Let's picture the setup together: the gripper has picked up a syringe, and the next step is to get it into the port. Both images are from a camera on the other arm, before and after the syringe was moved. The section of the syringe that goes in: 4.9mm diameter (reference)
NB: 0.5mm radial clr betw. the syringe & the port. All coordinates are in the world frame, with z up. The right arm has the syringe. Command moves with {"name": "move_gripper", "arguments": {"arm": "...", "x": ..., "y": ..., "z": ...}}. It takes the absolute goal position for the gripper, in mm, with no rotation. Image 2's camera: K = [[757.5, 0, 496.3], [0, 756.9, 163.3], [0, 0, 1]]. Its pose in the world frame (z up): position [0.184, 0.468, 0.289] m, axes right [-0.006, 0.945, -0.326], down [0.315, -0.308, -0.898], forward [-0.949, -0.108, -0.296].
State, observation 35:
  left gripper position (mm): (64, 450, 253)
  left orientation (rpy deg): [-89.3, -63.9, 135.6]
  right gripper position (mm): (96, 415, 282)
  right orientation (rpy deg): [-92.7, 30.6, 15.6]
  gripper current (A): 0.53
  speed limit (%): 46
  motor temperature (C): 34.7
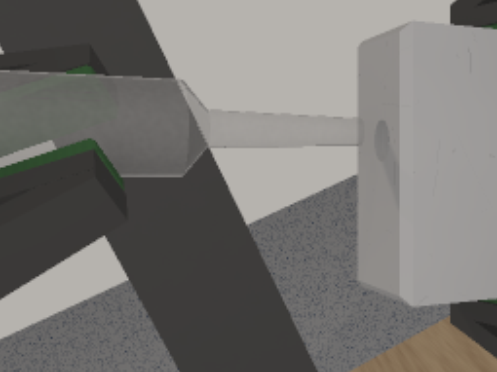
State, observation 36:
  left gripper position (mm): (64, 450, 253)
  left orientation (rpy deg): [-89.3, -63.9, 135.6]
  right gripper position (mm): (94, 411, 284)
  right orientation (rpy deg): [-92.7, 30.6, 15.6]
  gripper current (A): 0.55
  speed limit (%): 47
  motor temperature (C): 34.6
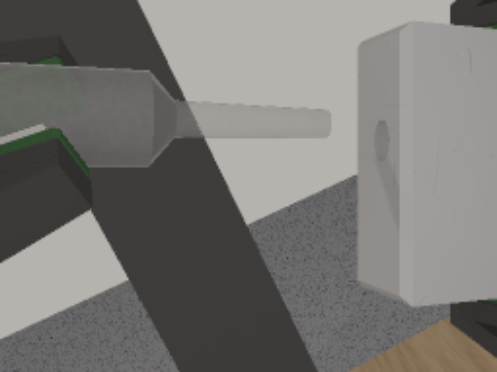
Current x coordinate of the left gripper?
64 mm

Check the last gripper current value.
0.55 A

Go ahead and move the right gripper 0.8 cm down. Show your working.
Now at (94, 411, 284)
Move by (0, 0, -8)
x: 94 + 0 = 94
y: 411 + 0 = 411
z: 284 - 8 = 276
=> {"name": "move_gripper", "arguments": {"arm": "right", "x": 94, "y": 411, "z": 276}}
